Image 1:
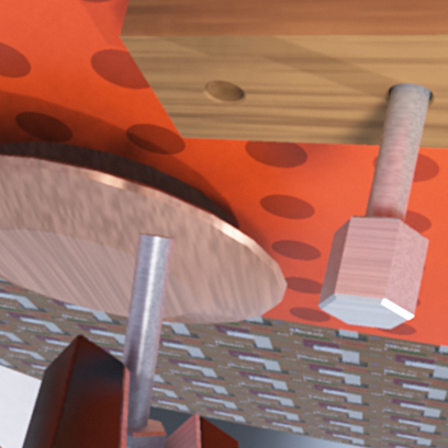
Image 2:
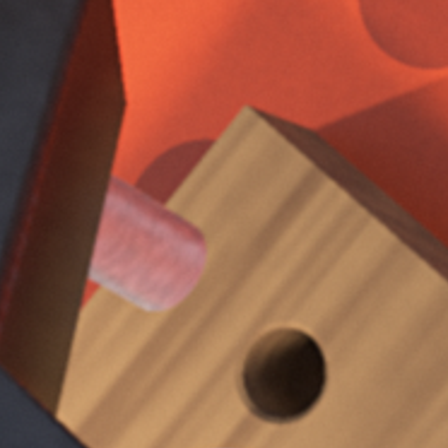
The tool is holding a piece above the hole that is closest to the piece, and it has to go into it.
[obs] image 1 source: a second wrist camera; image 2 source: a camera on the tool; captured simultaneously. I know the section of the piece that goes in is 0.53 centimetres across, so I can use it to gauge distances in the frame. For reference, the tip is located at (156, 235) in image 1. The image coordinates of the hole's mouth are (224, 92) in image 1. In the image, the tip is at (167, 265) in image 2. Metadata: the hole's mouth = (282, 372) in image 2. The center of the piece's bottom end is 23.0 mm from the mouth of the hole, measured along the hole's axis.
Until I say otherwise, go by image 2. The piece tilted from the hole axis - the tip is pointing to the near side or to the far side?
near side
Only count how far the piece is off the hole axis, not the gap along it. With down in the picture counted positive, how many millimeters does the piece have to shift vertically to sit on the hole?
5.4 mm
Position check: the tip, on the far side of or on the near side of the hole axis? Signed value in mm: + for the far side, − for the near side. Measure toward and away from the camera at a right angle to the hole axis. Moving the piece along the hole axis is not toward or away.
-2.0
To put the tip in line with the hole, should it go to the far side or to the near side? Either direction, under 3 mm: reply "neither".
neither
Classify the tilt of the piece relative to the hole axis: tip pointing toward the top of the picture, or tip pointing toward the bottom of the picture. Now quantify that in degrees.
16° down
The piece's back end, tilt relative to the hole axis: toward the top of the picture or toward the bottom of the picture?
up
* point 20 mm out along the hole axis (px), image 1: (193, 216)
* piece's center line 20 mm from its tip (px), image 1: (138, 366)
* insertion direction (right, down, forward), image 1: [0.24, -0.96, 0.17]
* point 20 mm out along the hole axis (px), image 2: (144, 363)
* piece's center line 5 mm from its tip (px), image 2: (108, 230)
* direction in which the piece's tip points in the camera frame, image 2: [0.48, 0.47, 0.74]
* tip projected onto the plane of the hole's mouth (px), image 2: (321, 292)
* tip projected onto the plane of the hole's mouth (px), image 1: (191, 97)
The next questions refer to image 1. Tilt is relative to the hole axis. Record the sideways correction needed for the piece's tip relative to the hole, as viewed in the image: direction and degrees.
Right, 6°
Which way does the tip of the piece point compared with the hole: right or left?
Left
